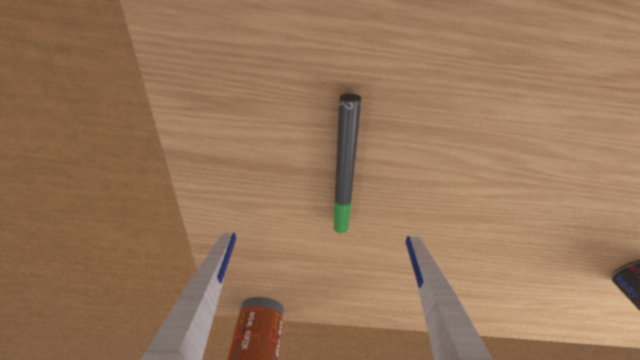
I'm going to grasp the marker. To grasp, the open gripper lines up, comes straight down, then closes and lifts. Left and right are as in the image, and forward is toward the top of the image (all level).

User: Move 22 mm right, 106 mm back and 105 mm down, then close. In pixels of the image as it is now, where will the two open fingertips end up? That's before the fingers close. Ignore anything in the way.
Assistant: (304, 221) and (382, 222)

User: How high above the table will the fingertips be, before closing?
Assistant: 6 mm

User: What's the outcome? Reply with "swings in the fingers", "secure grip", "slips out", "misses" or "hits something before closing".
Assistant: secure grip

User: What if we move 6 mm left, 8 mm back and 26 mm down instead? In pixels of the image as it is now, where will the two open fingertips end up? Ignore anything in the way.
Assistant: (241, 207) and (382, 210)

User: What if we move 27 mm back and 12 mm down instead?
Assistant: (251, 249) and (391, 252)

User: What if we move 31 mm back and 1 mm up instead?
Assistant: (246, 273) and (394, 276)

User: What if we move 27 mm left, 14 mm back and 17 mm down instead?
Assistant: (201, 227) and (345, 229)
